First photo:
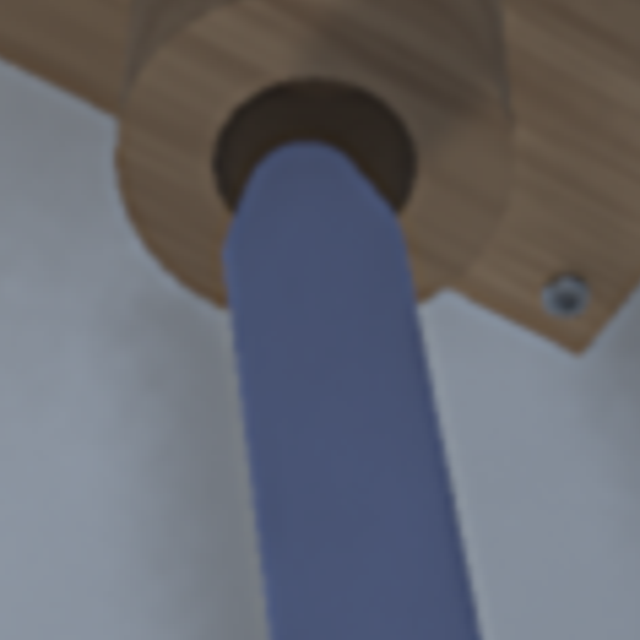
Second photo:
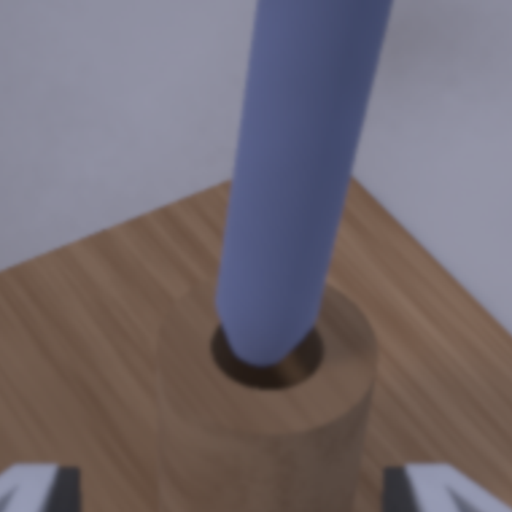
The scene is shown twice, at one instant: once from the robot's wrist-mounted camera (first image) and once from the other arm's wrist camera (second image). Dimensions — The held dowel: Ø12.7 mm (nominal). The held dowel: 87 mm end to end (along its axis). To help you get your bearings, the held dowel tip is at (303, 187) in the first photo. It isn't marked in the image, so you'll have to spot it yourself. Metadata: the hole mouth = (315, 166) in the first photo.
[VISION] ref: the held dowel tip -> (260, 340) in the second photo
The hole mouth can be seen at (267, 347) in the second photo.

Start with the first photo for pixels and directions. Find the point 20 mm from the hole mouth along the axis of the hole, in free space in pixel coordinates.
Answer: (312, 329)
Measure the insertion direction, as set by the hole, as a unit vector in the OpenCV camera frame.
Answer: [-0.02, -0.65, 0.76]
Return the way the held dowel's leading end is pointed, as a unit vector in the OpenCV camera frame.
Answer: [-0.13, -0.70, 0.70]
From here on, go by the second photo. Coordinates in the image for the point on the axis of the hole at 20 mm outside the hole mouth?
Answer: (276, 232)
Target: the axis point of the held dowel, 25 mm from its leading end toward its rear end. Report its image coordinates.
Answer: (285, 208)
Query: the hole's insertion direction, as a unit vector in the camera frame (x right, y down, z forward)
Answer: [-0.03, 0.60, 0.80]
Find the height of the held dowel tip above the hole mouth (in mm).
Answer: 2
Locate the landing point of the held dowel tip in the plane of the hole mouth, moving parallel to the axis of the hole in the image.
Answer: (259, 348)
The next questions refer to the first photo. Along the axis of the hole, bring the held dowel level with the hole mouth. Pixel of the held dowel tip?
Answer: (304, 174)
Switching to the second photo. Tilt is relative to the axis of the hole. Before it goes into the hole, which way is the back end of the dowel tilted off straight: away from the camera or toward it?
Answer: The back end is tilted 6.0° toward the camera.
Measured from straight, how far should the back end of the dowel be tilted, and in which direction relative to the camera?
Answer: 6.0°, away from the camera
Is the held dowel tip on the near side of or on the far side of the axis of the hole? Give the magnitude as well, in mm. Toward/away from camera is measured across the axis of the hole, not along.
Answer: 0 mm
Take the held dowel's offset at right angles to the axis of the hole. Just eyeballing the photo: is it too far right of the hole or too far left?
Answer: It's too far left.
